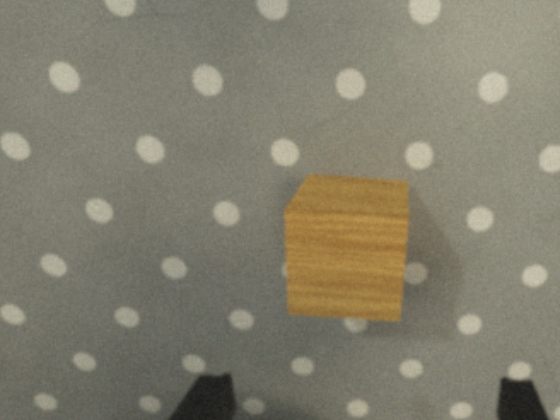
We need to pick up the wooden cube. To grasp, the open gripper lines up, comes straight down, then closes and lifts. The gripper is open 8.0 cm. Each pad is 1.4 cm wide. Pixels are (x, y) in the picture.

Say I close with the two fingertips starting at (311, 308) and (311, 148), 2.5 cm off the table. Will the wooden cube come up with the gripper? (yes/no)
yes
